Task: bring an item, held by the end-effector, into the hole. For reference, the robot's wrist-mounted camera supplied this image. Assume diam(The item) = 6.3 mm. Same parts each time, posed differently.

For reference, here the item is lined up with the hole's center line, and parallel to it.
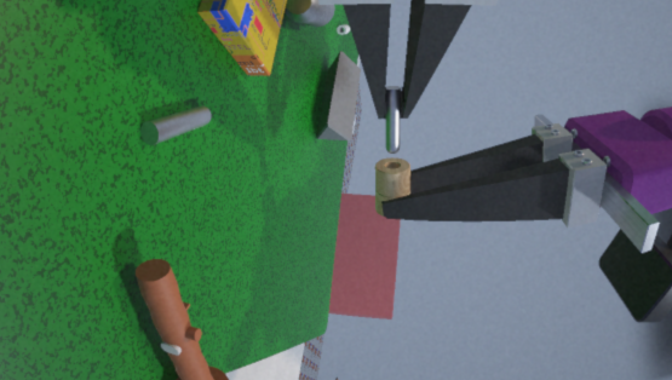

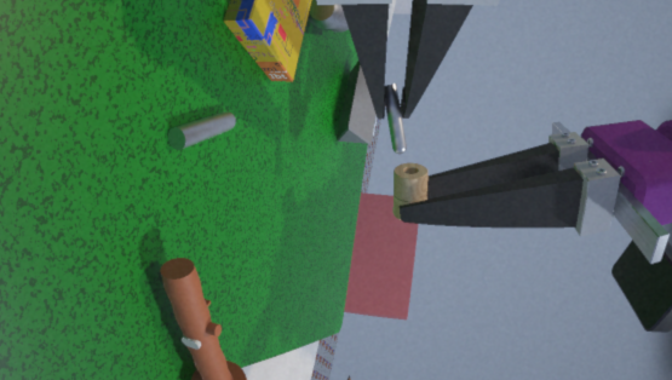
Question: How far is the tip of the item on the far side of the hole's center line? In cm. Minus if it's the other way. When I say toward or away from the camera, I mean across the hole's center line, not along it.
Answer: -0.73
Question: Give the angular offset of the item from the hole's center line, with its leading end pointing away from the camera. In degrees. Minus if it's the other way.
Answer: -15
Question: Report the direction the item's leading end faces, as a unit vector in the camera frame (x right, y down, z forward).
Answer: [0.17, 0.98, 0.07]
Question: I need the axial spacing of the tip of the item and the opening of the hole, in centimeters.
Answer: 1.18 cm

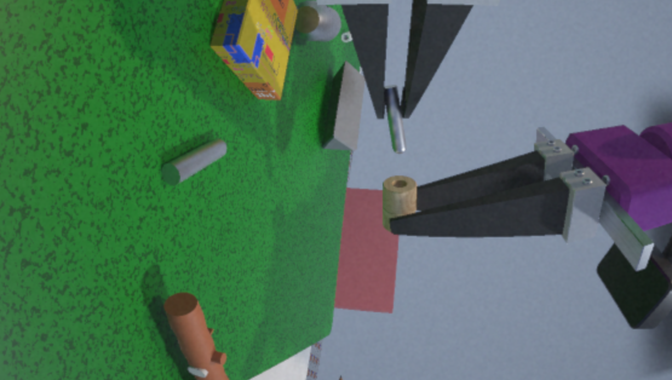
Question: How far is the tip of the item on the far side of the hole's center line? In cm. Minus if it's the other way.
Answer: -0.28
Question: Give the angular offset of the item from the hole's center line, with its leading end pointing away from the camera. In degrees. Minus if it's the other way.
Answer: -6
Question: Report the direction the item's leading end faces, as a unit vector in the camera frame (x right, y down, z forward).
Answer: [0.16, 0.96, 0.24]
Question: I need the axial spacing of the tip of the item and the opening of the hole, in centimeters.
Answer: 1.70 cm

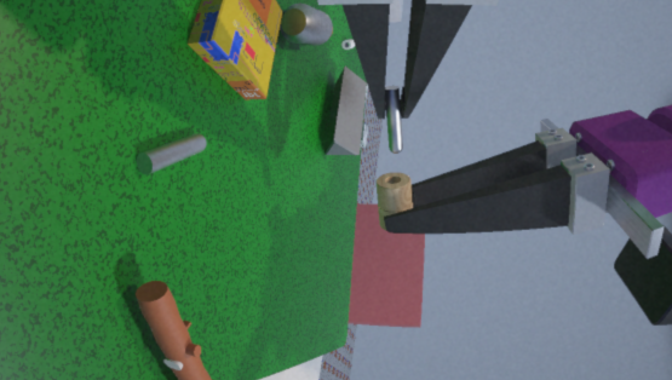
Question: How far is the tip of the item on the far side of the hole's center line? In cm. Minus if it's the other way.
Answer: 0.15
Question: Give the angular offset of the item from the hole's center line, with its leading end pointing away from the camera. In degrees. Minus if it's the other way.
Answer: 1
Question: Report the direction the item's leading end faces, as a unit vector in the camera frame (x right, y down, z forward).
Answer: [0.08, 0.94, 0.33]
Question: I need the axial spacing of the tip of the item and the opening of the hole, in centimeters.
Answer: 1.24 cm

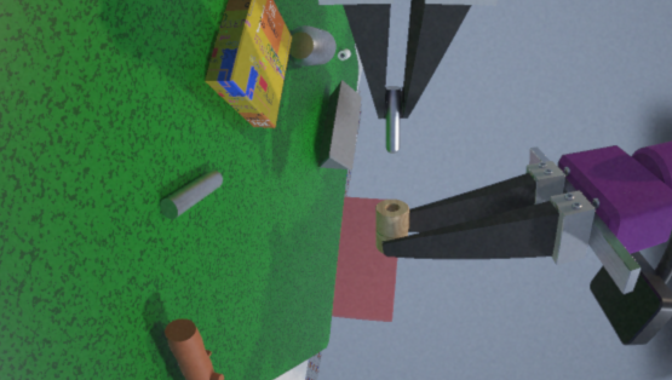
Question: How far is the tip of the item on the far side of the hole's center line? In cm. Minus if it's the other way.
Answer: 0.02
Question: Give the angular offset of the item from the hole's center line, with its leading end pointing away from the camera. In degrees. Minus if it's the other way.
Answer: 0
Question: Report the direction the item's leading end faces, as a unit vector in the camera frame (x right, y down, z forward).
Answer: [0.01, 0.94, 0.35]
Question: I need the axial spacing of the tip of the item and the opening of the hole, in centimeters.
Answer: 2.86 cm

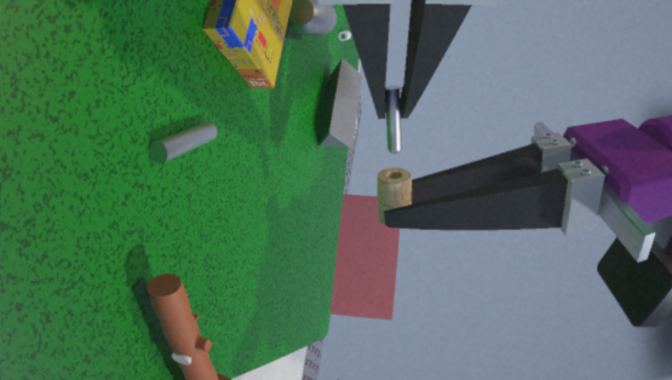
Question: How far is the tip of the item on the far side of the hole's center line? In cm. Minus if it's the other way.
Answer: -0.13
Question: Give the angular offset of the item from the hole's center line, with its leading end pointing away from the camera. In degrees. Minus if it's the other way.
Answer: -1
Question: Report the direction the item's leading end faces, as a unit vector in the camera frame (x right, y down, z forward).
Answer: [0.05, 0.95, 0.32]
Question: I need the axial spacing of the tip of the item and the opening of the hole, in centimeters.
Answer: 1.16 cm

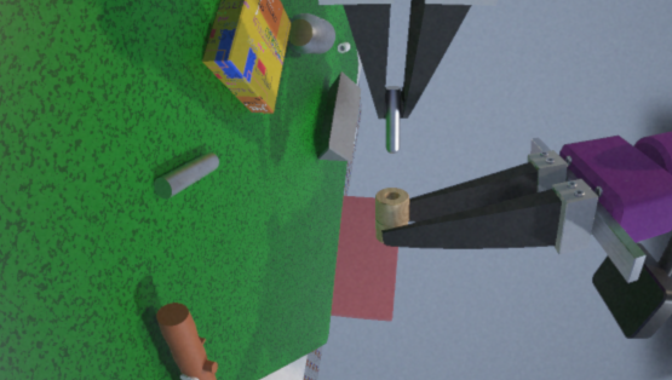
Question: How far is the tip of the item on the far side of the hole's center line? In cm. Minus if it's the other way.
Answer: -0.01
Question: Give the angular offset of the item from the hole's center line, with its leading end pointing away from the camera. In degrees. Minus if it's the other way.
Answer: 0
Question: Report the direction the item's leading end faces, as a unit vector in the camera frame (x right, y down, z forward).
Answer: [0.01, 0.94, 0.34]
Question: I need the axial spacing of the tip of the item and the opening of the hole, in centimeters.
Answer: 2.20 cm

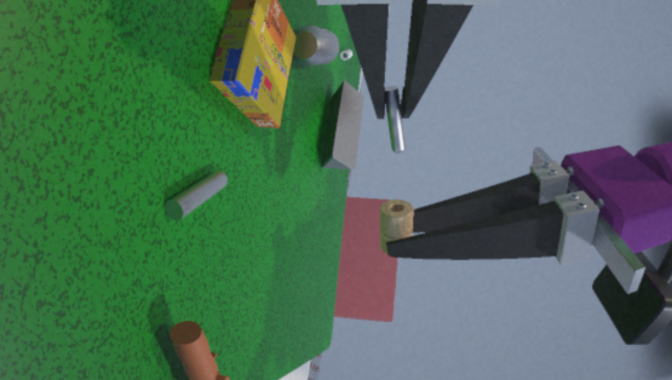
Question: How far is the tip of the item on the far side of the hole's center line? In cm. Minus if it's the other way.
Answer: 0.11
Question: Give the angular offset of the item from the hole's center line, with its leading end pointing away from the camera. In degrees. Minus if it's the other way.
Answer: 2
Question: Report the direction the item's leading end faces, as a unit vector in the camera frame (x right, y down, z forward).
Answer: [0.14, 0.92, 0.36]
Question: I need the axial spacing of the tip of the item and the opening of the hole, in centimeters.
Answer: 2.85 cm
